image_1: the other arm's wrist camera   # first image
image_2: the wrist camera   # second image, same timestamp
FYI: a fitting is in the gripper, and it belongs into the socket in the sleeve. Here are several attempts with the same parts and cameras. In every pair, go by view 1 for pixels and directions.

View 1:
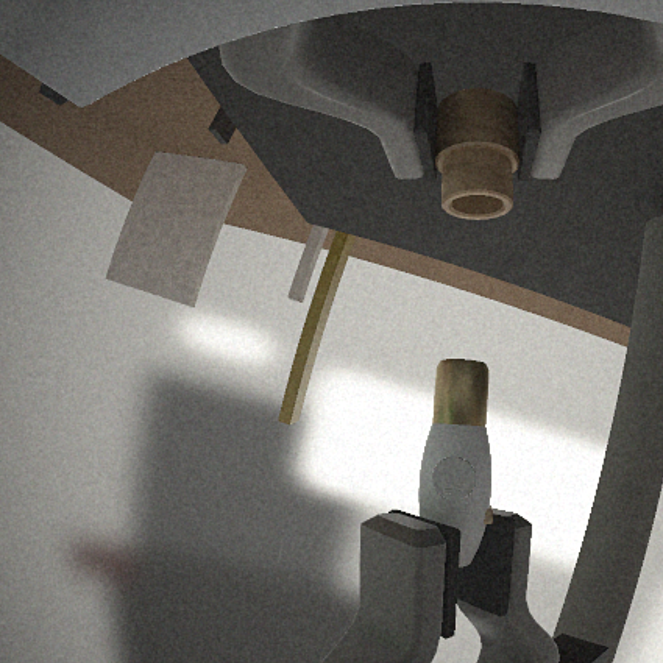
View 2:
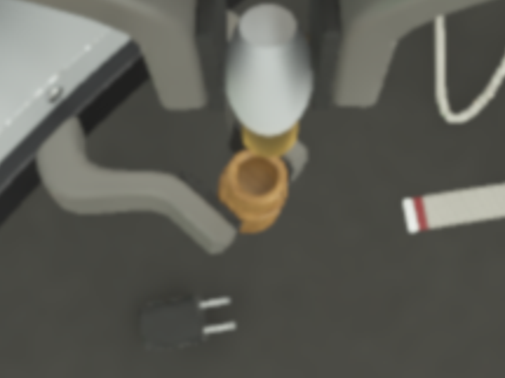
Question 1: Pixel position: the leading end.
x=463, y=363
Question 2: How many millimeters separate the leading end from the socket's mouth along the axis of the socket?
30 mm

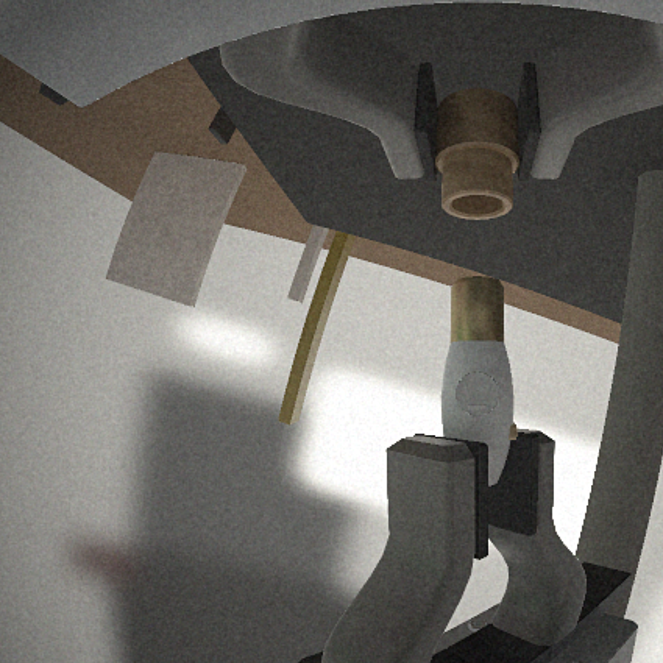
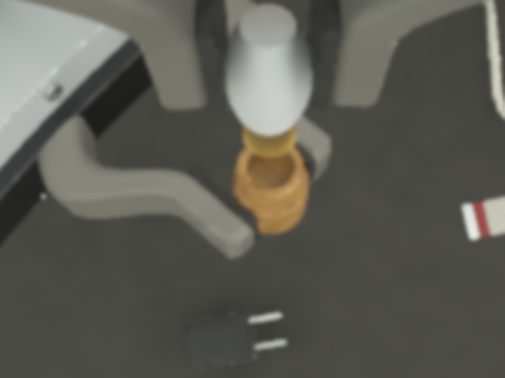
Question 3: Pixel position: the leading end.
x=477, y=282
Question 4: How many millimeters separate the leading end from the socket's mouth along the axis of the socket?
15 mm

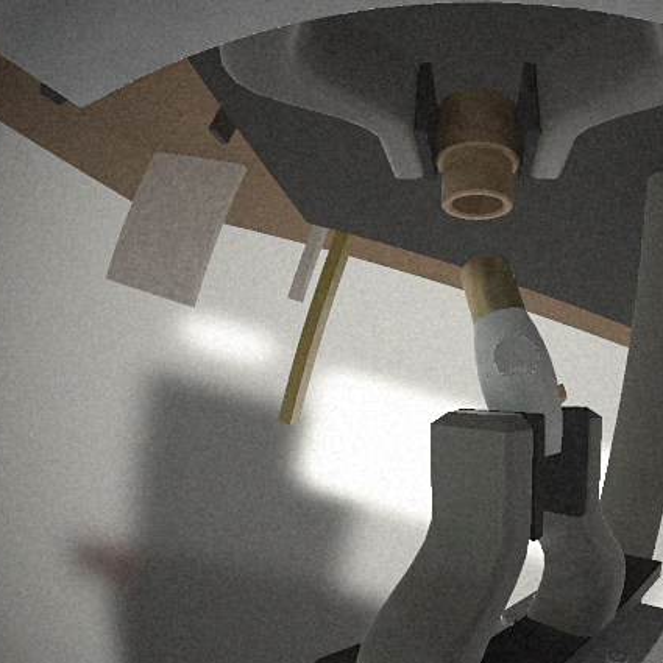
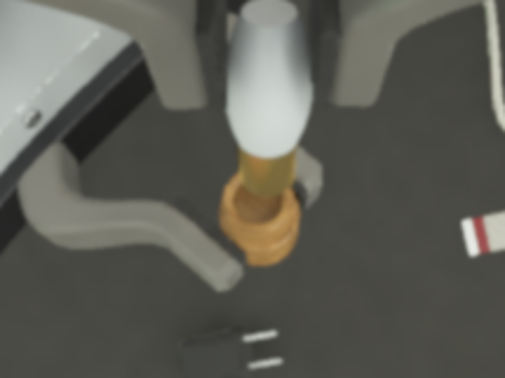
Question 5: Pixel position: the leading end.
x=483, y=265
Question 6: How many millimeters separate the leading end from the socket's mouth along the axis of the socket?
12 mm
